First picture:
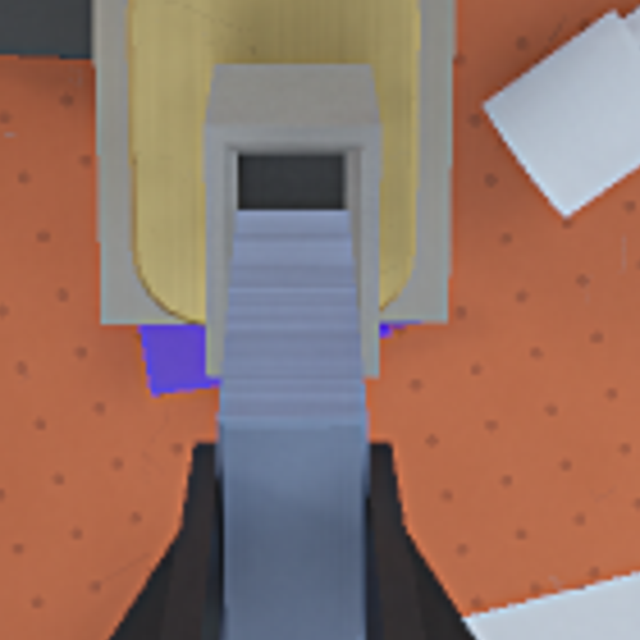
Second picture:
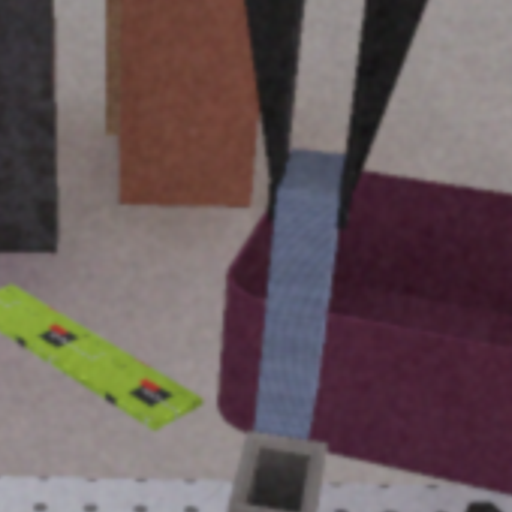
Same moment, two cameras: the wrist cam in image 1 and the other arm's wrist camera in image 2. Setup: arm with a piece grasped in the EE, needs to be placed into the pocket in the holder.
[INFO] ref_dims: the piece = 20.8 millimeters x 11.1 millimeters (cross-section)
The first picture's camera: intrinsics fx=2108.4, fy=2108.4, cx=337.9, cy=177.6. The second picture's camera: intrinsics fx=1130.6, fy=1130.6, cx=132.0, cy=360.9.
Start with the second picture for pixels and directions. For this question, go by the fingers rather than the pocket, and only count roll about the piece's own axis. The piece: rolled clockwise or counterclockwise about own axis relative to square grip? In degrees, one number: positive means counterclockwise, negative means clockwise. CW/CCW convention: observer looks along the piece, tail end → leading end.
0
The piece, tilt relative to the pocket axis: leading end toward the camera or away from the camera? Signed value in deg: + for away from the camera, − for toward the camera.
0
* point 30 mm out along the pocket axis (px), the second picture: [292, 362]
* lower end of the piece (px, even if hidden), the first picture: [292, 307]
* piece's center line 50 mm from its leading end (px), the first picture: [292, 520]
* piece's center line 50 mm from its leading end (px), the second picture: [311, 196]
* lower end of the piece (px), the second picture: [286, 409]
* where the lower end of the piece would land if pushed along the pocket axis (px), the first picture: [292, 253]
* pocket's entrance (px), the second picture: [279, 474]
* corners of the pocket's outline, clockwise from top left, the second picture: [259, 441], [311, 449], [300, 509], [245, 500]
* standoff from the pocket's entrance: 18 mm
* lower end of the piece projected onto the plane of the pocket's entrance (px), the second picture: [279, 474]
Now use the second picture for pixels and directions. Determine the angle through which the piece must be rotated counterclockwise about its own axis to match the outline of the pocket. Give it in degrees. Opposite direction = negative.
0
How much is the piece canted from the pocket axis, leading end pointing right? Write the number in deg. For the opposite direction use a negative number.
0
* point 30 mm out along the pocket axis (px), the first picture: [292, 350]
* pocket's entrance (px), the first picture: [292, 253]
